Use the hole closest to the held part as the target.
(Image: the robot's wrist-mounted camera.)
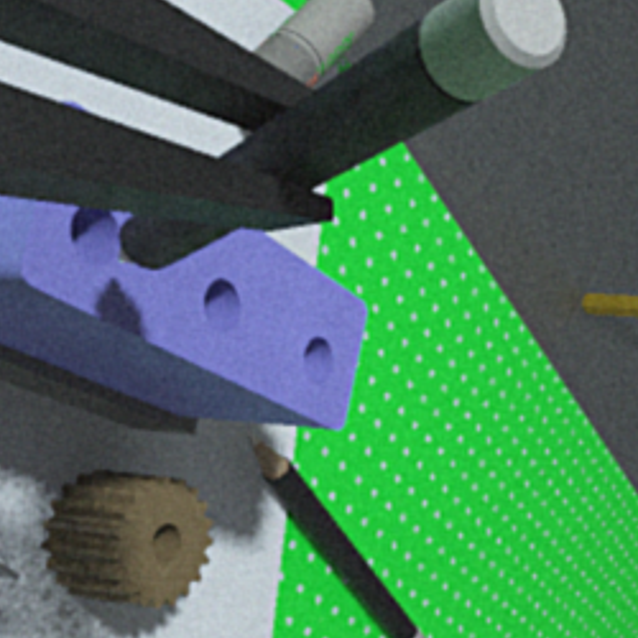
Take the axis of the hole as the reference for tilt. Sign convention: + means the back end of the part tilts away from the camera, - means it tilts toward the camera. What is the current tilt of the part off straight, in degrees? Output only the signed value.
-31.1
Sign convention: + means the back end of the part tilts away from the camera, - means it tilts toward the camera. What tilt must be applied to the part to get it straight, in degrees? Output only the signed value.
+31.1
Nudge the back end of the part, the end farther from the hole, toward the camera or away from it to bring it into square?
Away from it
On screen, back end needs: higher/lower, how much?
Lower, 11.0°
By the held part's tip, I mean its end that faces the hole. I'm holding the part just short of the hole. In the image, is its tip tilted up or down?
Down
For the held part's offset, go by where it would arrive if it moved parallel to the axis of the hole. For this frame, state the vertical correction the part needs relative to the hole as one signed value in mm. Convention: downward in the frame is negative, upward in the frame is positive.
+4 mm
